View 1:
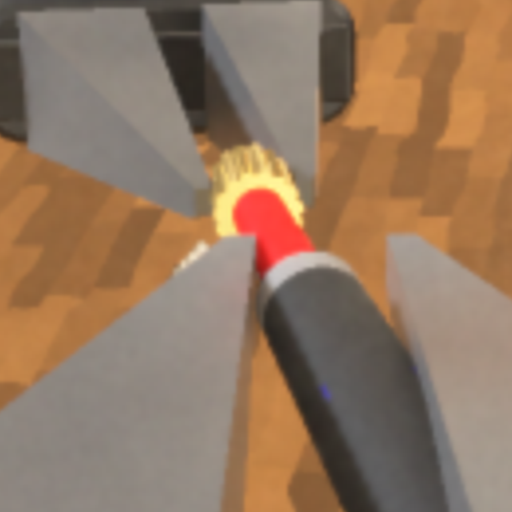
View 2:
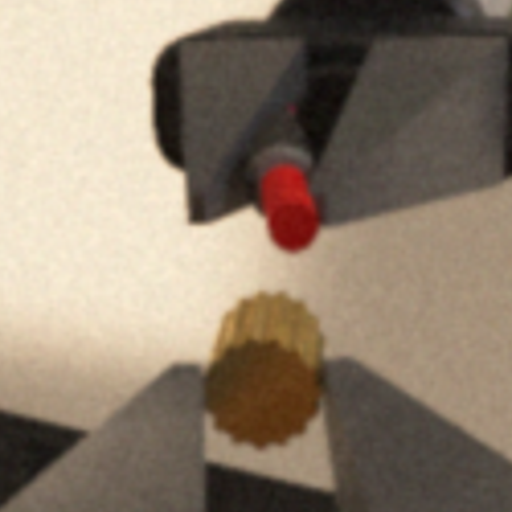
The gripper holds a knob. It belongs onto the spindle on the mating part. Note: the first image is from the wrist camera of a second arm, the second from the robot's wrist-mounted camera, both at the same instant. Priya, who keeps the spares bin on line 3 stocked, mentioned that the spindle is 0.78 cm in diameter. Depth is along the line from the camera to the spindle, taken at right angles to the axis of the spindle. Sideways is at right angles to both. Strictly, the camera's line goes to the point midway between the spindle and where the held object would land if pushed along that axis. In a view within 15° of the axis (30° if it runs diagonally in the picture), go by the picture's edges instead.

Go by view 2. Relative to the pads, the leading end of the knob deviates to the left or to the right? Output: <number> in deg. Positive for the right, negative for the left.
6

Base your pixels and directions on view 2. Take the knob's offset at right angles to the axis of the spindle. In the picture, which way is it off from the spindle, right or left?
left

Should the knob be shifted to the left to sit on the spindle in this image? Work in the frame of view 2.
No

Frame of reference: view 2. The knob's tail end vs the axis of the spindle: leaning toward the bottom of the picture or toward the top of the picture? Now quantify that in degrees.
Down, 3 deg

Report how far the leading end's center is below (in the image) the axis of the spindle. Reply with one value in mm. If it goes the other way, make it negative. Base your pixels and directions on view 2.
9.7
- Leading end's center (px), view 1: (258, 215)
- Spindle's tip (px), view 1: (259, 213)
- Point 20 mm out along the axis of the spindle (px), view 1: (234, 169)
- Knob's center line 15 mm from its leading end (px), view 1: (251, 188)
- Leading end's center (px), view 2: (270, 341)
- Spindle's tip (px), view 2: (293, 227)
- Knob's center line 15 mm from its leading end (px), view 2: (262, 384)
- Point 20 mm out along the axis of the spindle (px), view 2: (301, 261)
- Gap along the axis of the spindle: 24.8 mm
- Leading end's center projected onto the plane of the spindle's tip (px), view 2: (264, 290)
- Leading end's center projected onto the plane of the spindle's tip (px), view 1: (291, 273)
